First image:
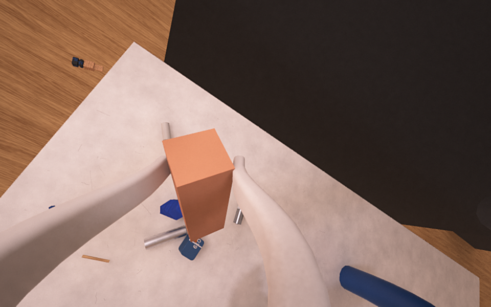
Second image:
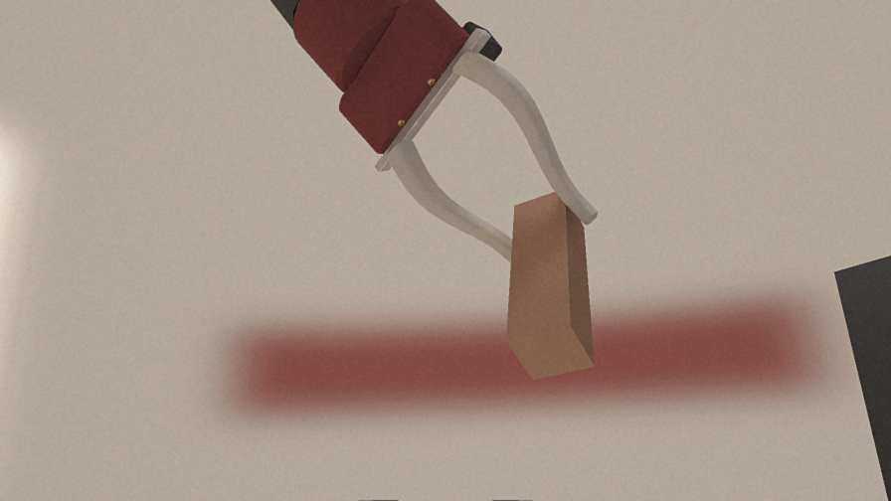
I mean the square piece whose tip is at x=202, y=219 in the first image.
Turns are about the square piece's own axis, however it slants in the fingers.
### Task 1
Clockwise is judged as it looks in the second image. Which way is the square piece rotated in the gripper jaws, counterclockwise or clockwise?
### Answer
clockwise

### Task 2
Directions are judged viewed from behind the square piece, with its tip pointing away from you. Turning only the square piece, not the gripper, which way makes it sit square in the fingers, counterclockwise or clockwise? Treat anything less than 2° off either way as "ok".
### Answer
clockwise

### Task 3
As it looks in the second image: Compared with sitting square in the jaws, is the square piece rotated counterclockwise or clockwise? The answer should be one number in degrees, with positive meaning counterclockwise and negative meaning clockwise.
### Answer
-26

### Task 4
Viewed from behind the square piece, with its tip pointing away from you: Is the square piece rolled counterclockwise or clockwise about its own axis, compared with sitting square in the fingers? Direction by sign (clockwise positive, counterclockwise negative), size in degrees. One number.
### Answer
-26
